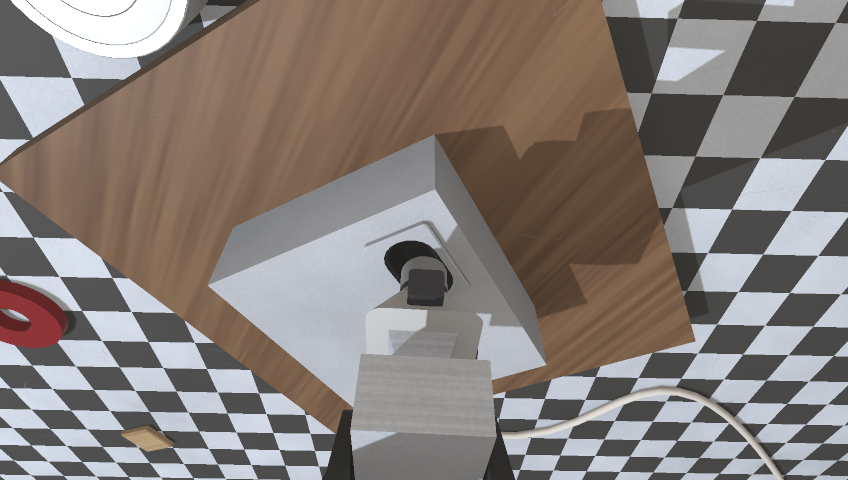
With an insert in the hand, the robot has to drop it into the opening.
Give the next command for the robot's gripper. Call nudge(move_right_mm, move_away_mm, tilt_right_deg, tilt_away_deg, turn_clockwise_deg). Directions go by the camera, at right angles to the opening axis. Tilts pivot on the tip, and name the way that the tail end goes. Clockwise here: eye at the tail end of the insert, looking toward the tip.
nudge(-1.1, -2.3, 1, -1, -31)
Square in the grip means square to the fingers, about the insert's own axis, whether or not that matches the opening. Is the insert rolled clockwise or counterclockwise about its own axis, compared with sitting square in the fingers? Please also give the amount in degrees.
0°
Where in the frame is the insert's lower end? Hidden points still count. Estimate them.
(423, 282)
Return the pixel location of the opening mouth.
(419, 271)
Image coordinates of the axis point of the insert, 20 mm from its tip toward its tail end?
(421, 347)
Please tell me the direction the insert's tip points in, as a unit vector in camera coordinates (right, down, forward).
[0.02, -0.68, 0.73]
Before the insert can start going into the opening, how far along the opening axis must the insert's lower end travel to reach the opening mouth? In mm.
1.9 mm
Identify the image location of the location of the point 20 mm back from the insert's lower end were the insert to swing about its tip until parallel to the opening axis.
(422, 346)
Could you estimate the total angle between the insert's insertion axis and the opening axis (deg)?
1
